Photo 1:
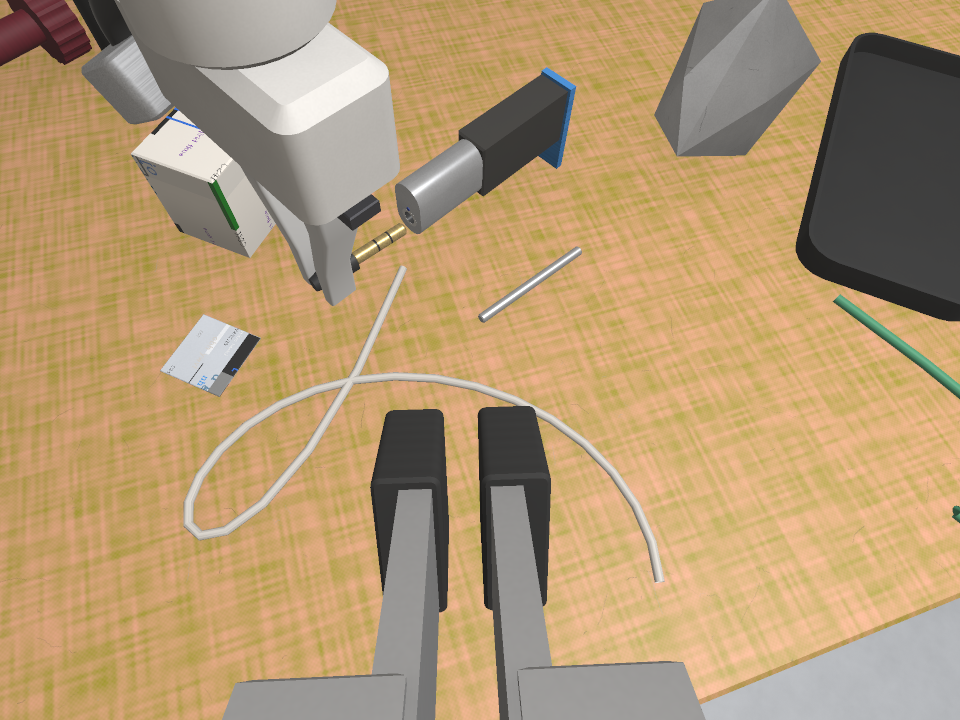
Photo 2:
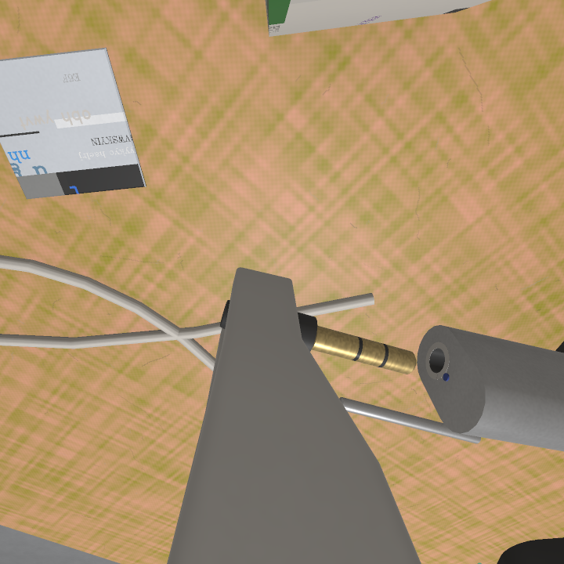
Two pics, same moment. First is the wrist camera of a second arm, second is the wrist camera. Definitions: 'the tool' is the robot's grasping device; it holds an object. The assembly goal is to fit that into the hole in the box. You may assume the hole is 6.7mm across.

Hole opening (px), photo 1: (409,217)
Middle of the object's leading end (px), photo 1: (403,227)
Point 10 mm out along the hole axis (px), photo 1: (394,228)
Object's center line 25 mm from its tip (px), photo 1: (361,254)
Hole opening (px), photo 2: (436,360)
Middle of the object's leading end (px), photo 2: (411,363)
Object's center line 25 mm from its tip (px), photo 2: (327,340)
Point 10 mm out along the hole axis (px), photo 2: (403,353)
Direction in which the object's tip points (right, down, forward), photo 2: [0.94, 0.28, 0.20]
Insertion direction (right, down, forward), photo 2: [0.96, 0.22, 0.16]
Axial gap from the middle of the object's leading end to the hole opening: 6.3 mm
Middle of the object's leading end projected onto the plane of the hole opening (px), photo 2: (431,367)
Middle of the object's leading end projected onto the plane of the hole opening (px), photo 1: (413,221)

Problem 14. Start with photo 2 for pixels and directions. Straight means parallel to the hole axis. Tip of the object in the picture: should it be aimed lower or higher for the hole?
higher

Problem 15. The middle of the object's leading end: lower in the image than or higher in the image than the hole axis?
Lower

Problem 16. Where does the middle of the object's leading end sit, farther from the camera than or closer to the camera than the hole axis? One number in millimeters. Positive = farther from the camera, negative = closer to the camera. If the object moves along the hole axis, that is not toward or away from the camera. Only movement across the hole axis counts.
1.8

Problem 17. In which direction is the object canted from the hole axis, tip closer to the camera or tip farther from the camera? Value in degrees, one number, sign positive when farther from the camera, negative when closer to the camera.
2
